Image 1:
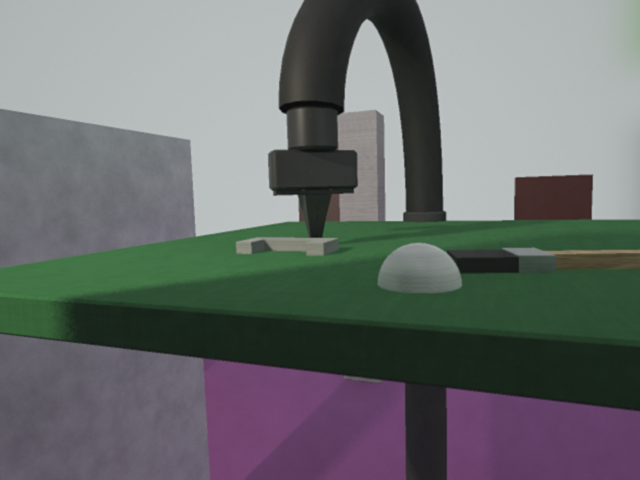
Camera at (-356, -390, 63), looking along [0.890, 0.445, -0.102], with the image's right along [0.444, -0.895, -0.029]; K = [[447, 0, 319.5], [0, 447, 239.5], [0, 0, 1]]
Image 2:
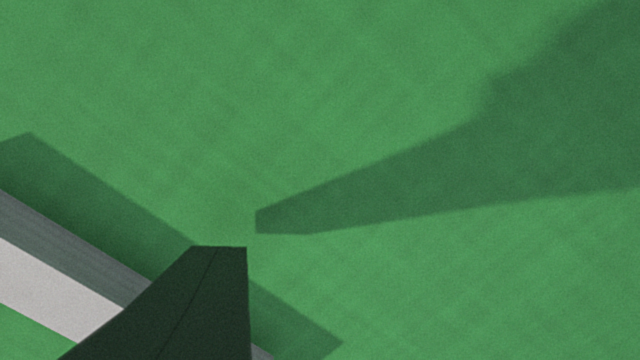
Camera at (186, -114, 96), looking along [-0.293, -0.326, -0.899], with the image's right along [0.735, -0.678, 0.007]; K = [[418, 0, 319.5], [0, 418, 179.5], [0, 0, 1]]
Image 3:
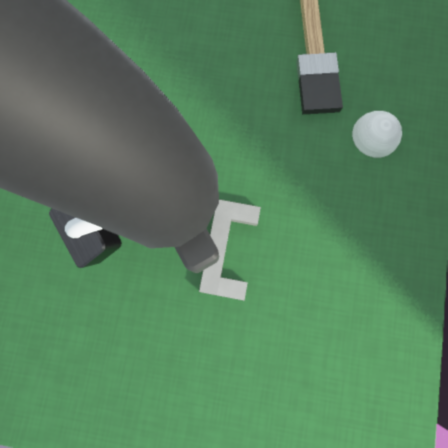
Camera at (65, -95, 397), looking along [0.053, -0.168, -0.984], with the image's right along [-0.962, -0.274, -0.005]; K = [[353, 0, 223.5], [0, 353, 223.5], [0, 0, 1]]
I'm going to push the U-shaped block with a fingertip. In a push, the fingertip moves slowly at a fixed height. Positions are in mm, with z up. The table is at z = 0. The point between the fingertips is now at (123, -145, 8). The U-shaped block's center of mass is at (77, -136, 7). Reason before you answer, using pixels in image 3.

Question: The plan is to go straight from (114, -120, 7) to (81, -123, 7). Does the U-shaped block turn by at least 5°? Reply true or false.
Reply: Center of mass: (225, 248)
Path: (189, 252) to (218, 258)
Looking along the push, its line passes 12 mm right of the center of mass.
Pushing on the right turns it counterclockwise.
Answer: true
